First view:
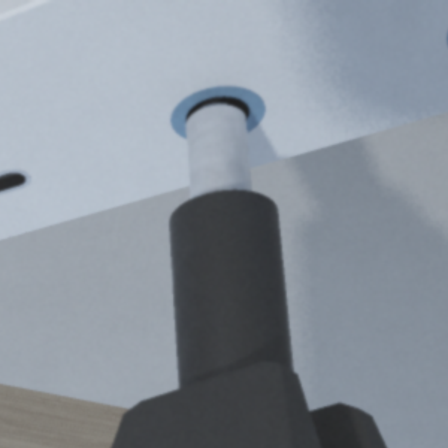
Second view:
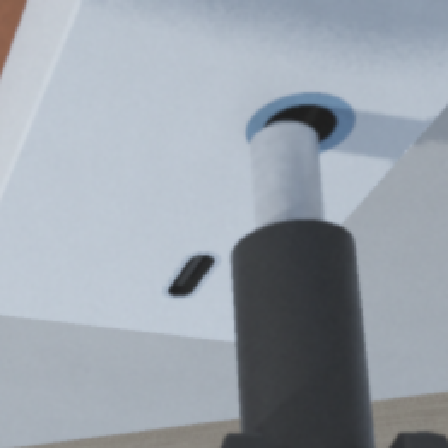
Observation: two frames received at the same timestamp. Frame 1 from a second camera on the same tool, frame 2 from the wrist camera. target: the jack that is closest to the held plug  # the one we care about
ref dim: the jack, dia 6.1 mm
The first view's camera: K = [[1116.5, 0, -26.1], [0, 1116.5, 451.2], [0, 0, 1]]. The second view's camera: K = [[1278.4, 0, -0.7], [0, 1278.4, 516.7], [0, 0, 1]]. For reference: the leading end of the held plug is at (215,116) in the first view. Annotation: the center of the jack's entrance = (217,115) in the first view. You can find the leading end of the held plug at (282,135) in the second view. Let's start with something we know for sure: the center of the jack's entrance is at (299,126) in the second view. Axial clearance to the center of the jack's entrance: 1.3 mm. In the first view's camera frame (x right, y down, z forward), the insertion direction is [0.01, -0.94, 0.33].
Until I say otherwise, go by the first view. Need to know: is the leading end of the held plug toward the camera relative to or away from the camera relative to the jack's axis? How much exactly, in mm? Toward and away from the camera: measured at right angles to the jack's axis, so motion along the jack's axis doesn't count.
1.8 mm toward
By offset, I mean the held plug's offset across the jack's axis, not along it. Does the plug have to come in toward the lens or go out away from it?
out
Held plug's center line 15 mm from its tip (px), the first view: (226,258)
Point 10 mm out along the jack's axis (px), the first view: (224,206)
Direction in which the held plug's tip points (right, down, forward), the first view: [0.01, -0.94, 0.33]
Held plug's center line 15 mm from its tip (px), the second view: (295,297)
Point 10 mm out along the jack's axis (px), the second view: (309,231)
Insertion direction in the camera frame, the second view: [0.01, -0.94, 0.33]
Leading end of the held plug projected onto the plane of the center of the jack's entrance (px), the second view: (281,121)
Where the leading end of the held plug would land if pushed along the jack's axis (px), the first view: (214,104)
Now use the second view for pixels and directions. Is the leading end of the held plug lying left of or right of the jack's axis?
Left
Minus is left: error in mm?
-1.4 mm
